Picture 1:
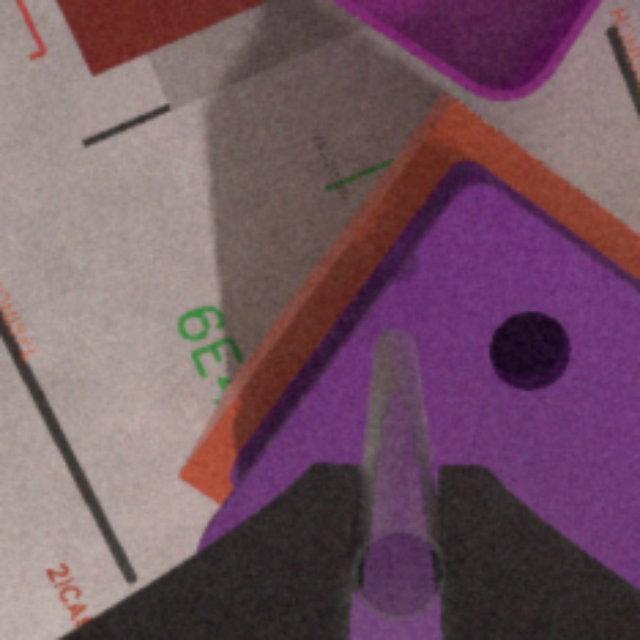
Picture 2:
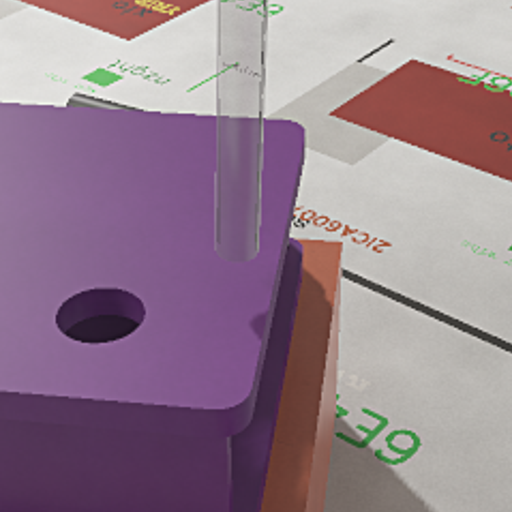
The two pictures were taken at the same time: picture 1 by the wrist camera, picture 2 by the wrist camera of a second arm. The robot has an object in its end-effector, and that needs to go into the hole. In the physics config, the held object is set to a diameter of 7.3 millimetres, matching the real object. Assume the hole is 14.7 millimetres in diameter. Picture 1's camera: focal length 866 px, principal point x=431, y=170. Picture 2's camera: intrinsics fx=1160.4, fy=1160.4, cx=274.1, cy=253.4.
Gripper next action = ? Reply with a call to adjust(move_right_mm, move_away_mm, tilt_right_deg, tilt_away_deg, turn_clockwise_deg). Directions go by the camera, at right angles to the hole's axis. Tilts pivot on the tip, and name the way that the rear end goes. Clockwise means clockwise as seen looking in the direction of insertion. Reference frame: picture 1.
adjust(23.1, 7.3, -3, 7, 0)
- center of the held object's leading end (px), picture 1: x=394, y=349
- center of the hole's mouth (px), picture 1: x=530, y=351
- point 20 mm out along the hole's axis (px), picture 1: x=547, y=394
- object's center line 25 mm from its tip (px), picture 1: x=395, y=386
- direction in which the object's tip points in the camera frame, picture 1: [-0.05, -0.01, 1.00]
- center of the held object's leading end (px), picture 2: x=237, y=247
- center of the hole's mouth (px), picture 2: x=100, y=314
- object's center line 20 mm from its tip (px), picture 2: x=239, y=153
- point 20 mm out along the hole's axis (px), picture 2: x=89, y=214
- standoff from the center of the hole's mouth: 7.1 mm
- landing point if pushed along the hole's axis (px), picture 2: x=238, y=281
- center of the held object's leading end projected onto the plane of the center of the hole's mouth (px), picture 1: x=395, y=335
